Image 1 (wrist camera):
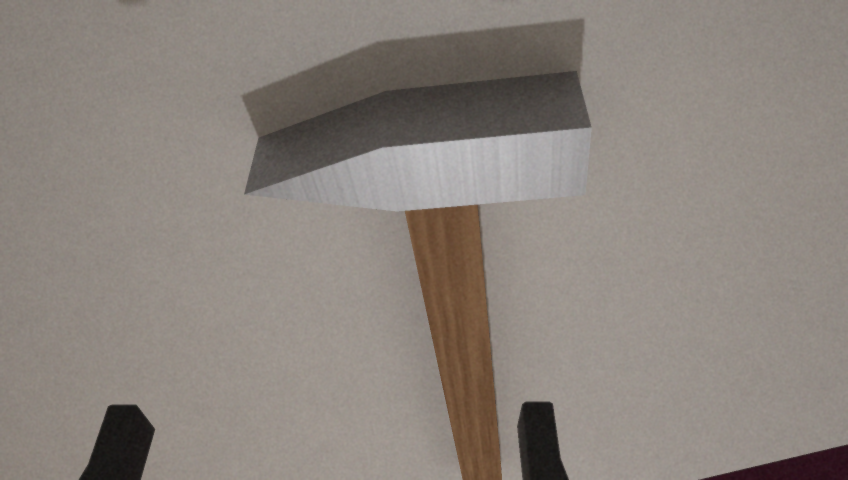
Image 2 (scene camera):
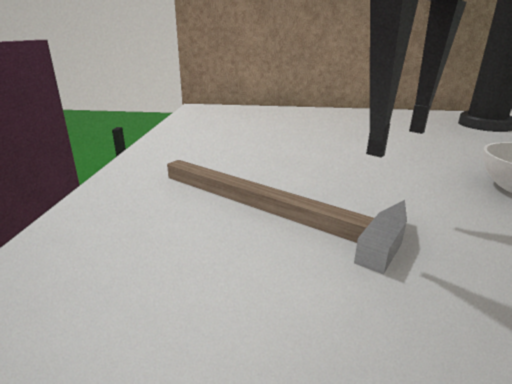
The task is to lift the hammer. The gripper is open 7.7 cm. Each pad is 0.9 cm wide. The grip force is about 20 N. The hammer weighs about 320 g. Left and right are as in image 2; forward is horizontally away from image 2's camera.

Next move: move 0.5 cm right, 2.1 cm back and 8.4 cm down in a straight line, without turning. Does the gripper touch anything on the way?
Yes.
